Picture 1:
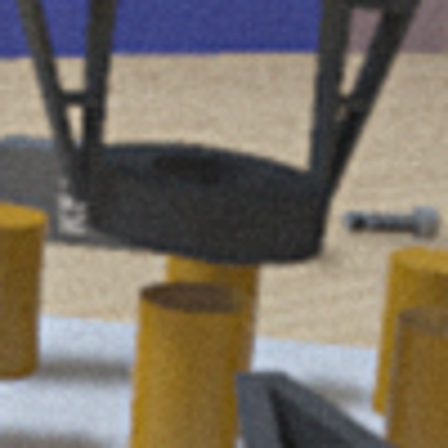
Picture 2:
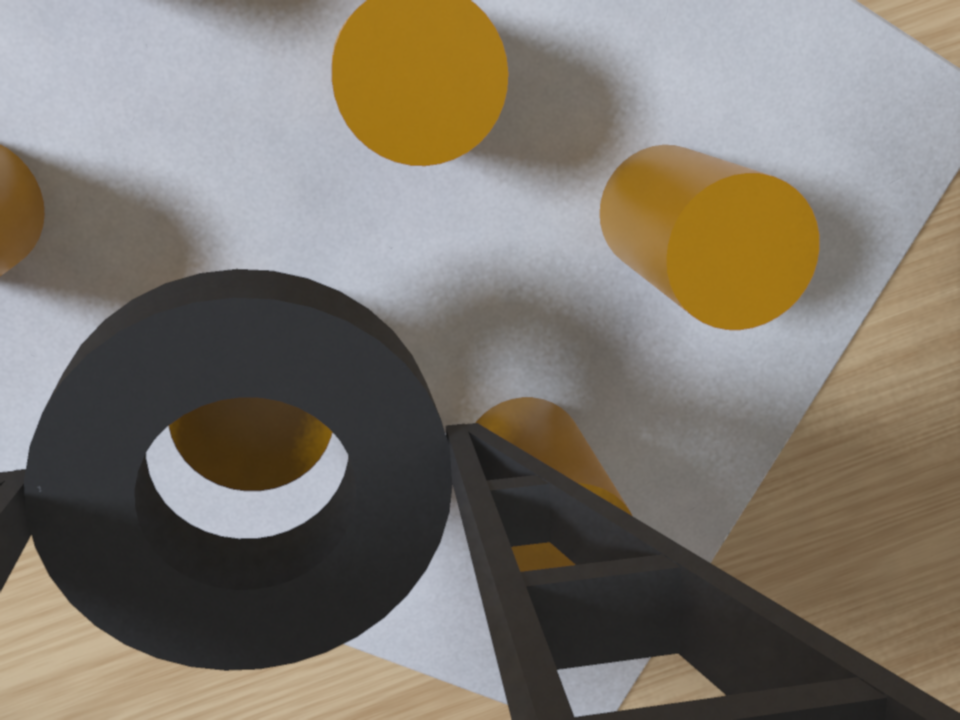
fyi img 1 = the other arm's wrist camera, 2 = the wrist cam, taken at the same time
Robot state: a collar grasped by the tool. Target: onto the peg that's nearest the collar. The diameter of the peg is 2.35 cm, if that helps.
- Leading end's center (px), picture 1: x=203, y=229
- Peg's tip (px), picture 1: x=195, y=296
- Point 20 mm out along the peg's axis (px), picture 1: x=203, y=201
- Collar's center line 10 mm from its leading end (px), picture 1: x=211, y=182
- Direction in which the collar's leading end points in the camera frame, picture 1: [-0.18, 0.95, 0.26]
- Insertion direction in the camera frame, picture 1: [-0.11, 0.96, 0.25]
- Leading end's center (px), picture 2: x=249, y=451
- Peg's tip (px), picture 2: x=251, y=417
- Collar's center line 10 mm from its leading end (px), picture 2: x=248, y=487
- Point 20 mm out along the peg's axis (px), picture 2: x=239, y=474
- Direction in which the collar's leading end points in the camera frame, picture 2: [-0.20, -0.35, 0.92]
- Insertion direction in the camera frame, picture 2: [-0.14, -0.31, 0.94]
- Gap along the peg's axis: 14 mm
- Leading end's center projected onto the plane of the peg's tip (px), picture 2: x=257, y=413
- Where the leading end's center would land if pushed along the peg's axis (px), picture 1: x=197, y=296
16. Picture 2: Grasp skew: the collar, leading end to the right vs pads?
No
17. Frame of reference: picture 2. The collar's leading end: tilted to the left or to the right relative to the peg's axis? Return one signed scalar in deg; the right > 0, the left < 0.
-3.8
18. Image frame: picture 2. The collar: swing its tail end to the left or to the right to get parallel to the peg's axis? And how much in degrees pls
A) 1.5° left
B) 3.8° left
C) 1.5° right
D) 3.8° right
B
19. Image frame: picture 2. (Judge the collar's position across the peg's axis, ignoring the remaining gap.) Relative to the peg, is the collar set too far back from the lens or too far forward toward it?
Too far forward toward the lens, 1 mm.
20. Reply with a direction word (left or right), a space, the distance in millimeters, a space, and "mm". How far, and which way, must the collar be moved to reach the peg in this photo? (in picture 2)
left 1 mm
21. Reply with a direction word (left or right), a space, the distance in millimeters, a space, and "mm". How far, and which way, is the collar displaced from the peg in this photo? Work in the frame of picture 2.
right 1 mm
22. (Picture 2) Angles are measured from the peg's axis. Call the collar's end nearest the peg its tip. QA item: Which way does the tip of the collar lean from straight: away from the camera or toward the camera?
The tip leans 1.7° toward the camera.
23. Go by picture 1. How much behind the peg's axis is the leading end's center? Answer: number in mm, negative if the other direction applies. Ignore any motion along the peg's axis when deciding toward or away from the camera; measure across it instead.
+1
